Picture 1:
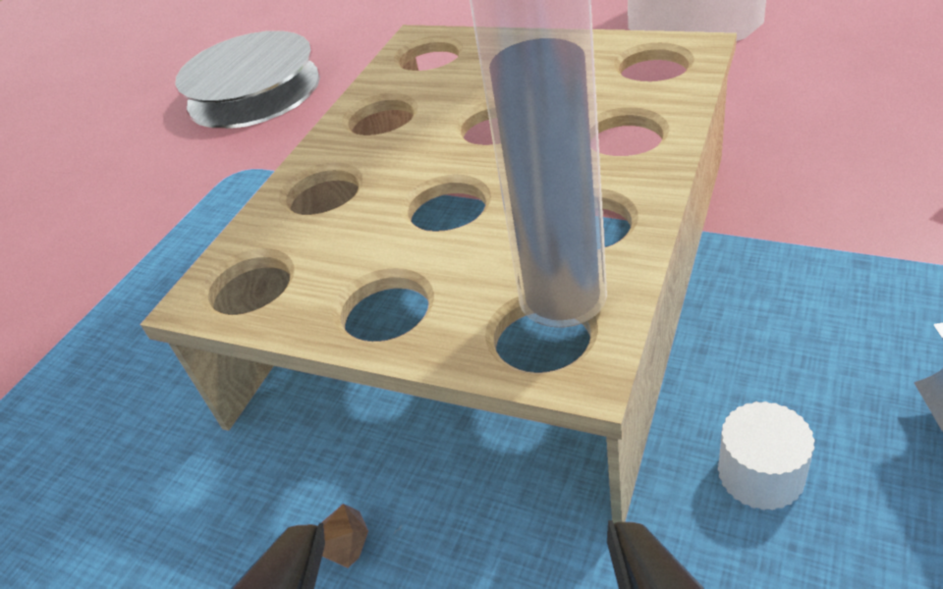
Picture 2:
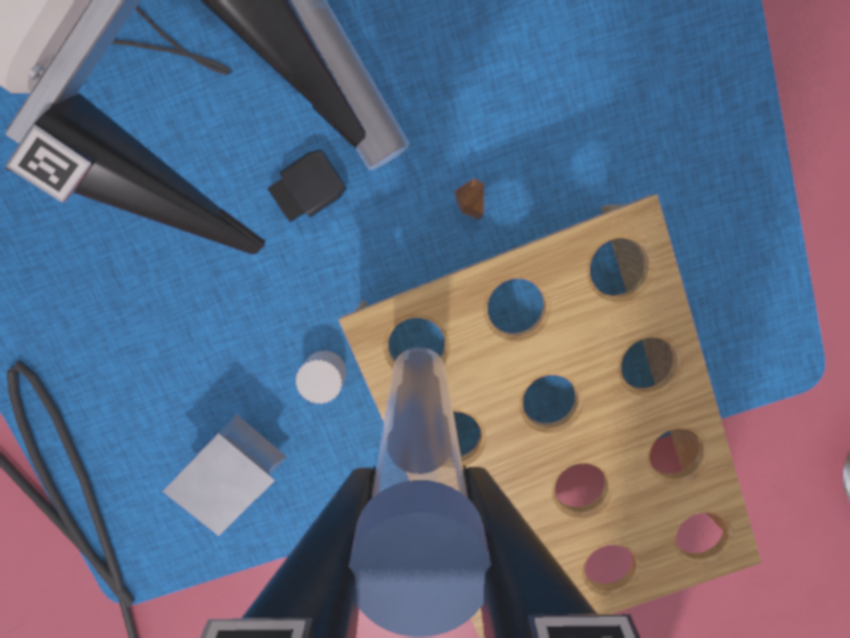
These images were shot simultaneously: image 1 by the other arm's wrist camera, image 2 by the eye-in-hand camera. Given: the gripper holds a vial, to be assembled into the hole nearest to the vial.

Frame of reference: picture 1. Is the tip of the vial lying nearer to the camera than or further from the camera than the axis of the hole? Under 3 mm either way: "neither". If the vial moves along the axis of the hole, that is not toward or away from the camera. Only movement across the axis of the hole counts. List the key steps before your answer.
Picture 1: tip at x=562, y=297, hole at x=541, y=330
Picture 2: tip at x=419, y=372, hole at x=416, y=347
Let g be the gap along the axis, d the offset away from picture 1's camera, and s the offset to the right in picture 1
s ≈ 7.1 mm
In picture 1 it looks 8.2 mm out along the axis: 0.68 g + 0.73 d - 0.02 s = 8.2
In picture 2 it looks 1.3 mm across the axis (right is positive): 0.7 d - 0.71 s = 1.3
Solving: g = 2.5 mm, d = 9.1 mm
Final answer: Further
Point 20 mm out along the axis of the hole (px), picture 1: x=533, y=277
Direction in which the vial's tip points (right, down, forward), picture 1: [0.15, 0.71, 0.68]
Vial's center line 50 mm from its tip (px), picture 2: x=419, y=416
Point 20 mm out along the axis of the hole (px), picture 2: x=416, y=359
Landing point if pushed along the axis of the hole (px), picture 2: x=419, y=370
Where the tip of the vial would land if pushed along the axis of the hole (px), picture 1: x=563, y=304
